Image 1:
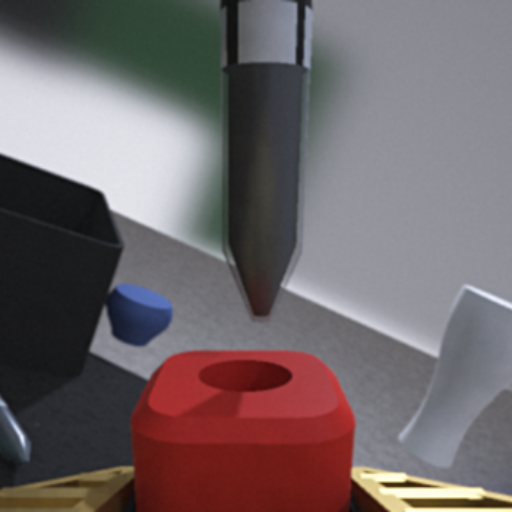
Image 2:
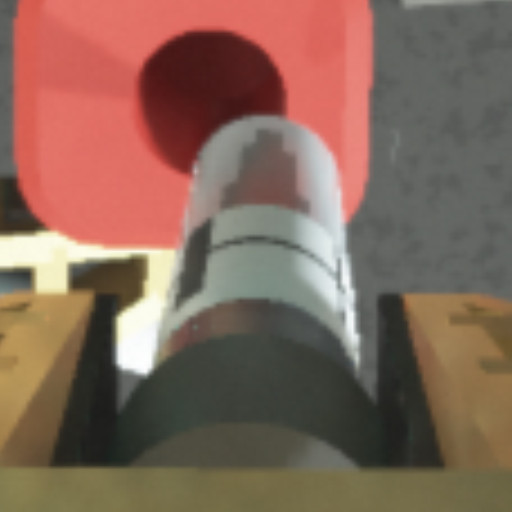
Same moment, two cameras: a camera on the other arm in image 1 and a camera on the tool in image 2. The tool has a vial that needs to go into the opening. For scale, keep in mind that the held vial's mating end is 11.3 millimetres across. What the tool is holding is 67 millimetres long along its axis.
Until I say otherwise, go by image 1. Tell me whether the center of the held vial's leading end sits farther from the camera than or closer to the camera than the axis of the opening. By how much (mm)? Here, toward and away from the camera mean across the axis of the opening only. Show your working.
Image 1: tip at [261, 319], opening at [245, 374]
Image 2: tip at [267, 151], opening at [209, 104]
Let g be the gap along the axis, d the offset away from image 1's camera, and s the offset to the right in image 1
s ≈ 2.2 mm
In image 1 it looks 8.0 mm out along the axis: 0.94 g + 0.34 d - 0.01 s = 8.0
In image 2 it looks 5.2 mm across the axis (right is positive): 1.0 d + 0.09 s = 5.2
Solving: g = 6.7 mm, d = 5.0 mm
Final answer: Farther, 5.0 mm
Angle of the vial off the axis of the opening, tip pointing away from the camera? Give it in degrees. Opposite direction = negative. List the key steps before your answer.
Tip at [261, 319]
30 mm back along its center line: [264, 96]
If it were straight, that would be at [264, 96]
The difference has a component of 0.7 px closer to the camera
At about 1.19 px/mm, that's 0.7 / 1.19 = 0.6 mm
Its tail end leans asin(0.6 / 30) = 1° that way, so its tip points farther from the camera
Final answer: +1
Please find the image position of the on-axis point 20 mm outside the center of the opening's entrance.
[246, 230]
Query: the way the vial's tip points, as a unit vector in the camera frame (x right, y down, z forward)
[-0.01, 0.95, 0.32]
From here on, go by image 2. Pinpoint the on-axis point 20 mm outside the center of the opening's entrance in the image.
[201, 167]
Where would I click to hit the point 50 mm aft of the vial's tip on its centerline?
[253, 405]
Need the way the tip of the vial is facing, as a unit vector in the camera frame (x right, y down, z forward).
[0.02, -0.14, 0.99]
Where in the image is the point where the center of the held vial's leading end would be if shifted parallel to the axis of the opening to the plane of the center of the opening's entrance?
[267, 131]
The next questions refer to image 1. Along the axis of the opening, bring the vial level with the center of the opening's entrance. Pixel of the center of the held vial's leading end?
[260, 363]
